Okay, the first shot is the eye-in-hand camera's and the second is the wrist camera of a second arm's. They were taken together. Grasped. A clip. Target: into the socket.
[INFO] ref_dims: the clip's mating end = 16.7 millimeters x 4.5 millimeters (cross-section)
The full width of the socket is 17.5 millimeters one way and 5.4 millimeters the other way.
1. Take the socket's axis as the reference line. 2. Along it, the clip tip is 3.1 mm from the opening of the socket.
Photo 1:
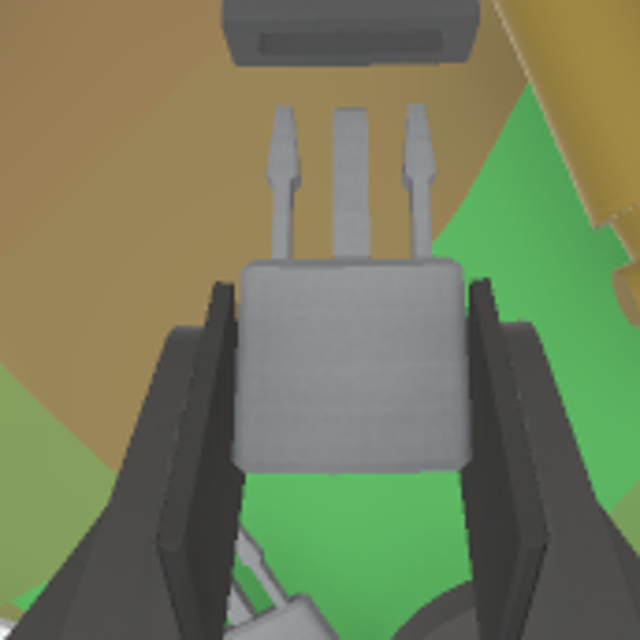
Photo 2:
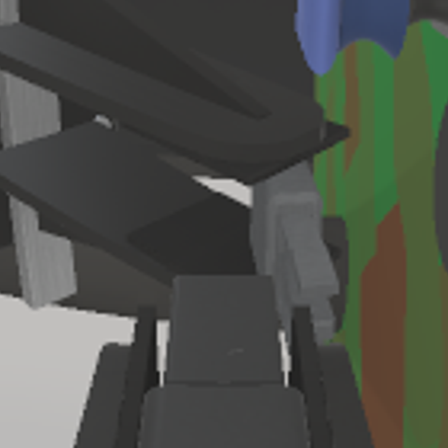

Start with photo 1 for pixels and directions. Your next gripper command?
Tilt the clip's back end 4.8° away from the camera, pivoting on its tip. Shift the clip 11.1 mm towards the camera. Then slide it straight in.
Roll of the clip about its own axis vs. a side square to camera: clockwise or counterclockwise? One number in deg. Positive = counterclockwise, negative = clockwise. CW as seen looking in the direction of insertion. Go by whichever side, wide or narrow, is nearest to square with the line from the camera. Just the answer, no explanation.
0.0
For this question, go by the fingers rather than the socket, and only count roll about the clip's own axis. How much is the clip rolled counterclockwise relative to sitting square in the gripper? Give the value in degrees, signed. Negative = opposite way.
0.0
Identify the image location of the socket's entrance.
(351, 43)
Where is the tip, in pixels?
(350, 113)
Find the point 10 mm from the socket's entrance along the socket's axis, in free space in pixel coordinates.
(352, 145)
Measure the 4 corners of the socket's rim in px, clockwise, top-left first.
(254, 33), (447, 29), (442, 52), (260, 56)
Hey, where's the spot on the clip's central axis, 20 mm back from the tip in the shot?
(352, 301)
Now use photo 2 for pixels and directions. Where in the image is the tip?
(316, 334)
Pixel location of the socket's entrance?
(224, 353)
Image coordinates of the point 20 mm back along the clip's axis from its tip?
(290, 246)
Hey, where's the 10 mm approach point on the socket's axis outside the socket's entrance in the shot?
(224, 302)
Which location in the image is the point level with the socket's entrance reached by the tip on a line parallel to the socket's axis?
(319, 350)
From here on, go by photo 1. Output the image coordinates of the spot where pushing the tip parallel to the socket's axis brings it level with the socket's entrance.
(350, 85)
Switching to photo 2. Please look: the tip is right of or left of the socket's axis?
Right
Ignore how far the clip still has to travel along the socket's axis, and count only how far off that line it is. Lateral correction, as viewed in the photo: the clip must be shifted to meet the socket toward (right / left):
Left
